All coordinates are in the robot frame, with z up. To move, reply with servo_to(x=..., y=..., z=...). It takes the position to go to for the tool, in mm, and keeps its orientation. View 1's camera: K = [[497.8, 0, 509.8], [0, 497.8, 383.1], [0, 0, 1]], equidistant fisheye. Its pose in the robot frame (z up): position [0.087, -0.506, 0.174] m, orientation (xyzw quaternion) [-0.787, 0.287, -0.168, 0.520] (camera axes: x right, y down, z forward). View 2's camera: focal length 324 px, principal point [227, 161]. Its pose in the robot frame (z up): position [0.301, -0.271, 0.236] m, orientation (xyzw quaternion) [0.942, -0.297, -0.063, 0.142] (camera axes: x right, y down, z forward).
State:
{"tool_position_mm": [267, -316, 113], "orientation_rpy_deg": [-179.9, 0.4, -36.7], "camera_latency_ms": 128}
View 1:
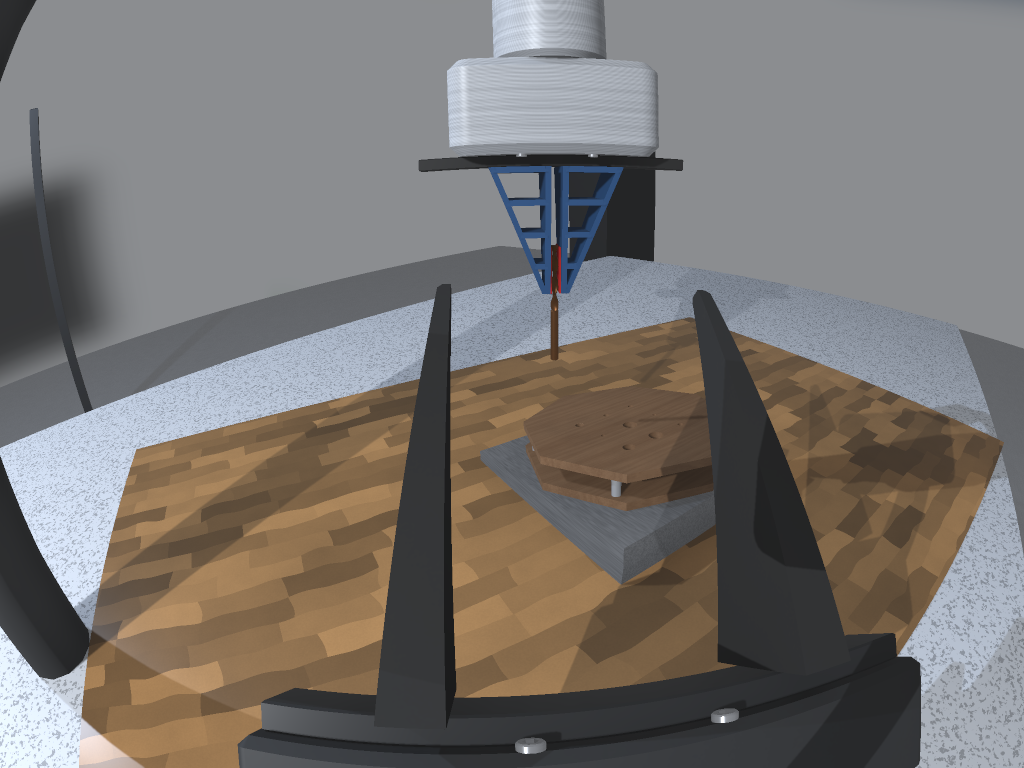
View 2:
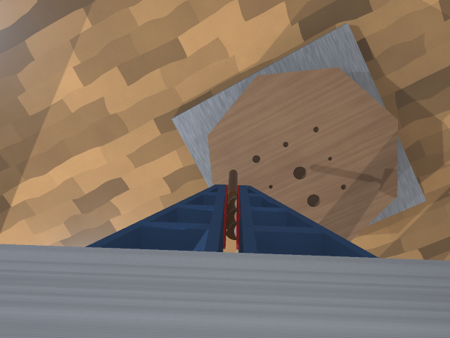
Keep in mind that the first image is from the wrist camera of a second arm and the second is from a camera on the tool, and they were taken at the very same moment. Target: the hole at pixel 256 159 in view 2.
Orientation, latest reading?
[-179.9, 0.4, -36.7]
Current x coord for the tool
267 mm
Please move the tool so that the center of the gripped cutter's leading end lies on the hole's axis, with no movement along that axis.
servo_to(x=277, y=-323, z=114)
